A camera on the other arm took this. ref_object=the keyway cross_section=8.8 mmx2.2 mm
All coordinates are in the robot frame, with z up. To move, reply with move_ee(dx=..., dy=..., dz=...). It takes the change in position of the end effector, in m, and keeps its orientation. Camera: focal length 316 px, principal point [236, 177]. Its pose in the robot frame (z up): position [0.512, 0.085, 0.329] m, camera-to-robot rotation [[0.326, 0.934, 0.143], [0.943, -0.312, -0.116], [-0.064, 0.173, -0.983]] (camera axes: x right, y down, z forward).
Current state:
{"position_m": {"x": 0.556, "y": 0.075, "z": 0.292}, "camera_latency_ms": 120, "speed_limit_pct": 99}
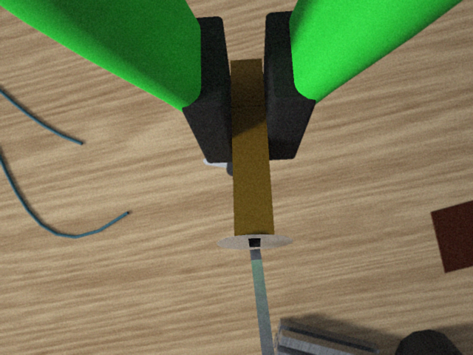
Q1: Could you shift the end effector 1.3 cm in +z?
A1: move_ee(dx=0.000, dy=0.000, dz=0.013)
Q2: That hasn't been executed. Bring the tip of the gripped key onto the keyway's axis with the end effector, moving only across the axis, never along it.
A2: move_ee(dx=-0.001, dy=0.000, dz=0.001)
